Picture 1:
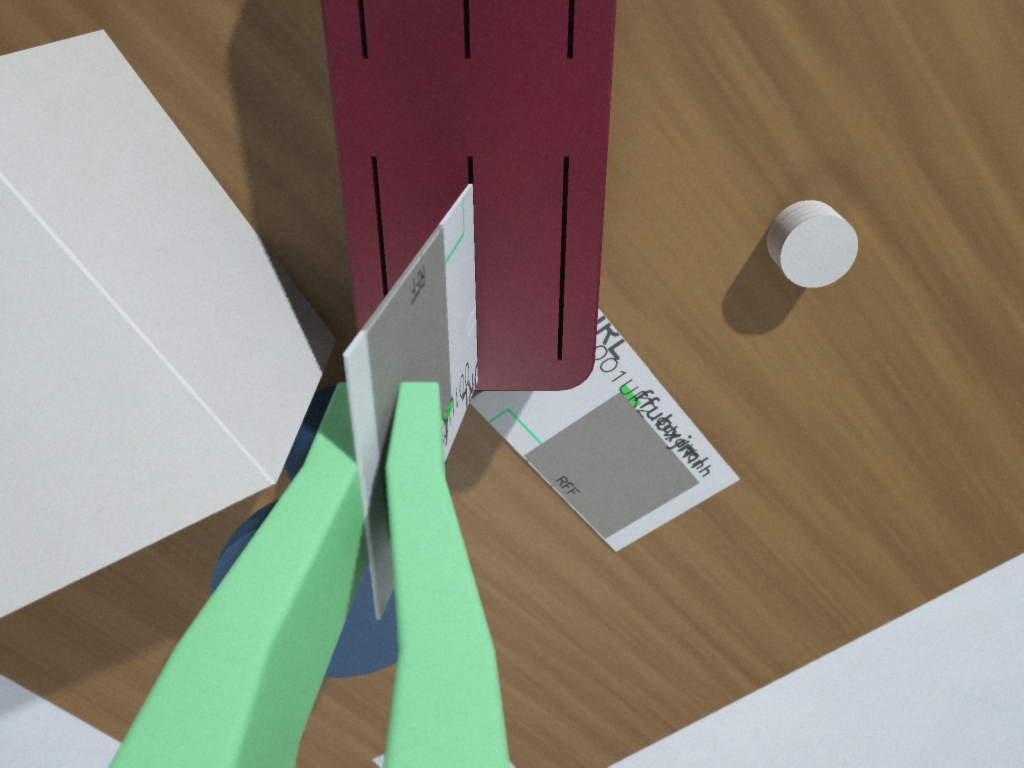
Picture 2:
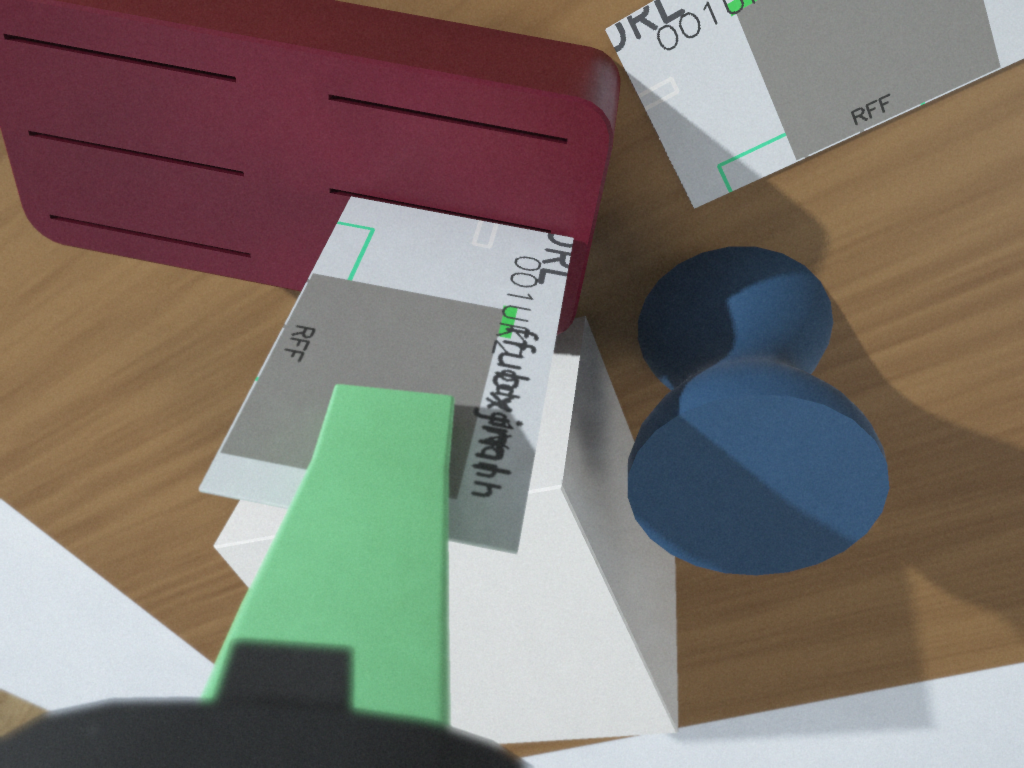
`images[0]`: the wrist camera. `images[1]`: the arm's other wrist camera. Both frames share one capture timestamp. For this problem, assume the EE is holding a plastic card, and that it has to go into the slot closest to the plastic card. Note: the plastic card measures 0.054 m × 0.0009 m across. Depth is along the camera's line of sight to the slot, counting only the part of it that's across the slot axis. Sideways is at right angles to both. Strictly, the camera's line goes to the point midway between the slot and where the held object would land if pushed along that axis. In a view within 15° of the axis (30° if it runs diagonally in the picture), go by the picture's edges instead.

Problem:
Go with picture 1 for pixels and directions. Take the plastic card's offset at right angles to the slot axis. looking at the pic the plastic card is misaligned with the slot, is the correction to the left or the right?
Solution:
to the left

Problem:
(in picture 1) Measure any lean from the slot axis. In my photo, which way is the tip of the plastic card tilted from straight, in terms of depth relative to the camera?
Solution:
Toward the camera

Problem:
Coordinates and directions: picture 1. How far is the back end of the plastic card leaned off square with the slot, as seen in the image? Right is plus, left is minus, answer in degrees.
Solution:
-9.4°

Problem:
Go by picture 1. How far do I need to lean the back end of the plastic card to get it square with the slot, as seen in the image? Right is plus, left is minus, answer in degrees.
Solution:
9.4°

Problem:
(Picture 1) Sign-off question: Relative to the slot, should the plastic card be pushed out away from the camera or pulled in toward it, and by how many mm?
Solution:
In toward the camera, 6 mm

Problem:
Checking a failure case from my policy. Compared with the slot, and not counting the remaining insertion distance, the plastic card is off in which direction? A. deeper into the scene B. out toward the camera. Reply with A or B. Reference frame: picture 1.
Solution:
A

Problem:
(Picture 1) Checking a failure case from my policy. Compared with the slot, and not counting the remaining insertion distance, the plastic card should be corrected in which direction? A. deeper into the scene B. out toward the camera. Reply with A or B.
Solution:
B
